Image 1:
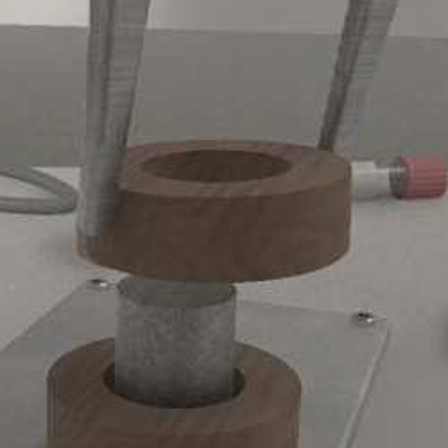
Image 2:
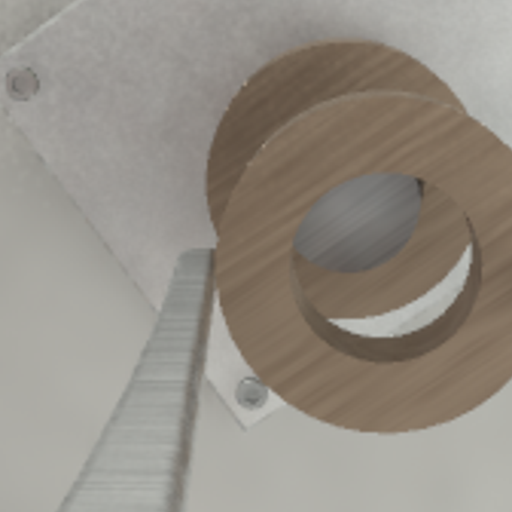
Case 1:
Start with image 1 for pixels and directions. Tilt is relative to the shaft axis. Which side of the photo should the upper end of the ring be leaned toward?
The right.

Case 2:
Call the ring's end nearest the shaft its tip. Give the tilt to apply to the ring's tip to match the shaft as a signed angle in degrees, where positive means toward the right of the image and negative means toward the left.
-2°

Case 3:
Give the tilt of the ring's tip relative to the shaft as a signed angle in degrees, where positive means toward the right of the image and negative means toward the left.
+2°

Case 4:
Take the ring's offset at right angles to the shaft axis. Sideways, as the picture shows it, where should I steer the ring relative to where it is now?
Further left

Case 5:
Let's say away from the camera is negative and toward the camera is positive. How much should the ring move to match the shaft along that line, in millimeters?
-1.1 mm

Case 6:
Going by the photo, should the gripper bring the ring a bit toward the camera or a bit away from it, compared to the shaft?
A bit away from the camera, 1.1 mm.
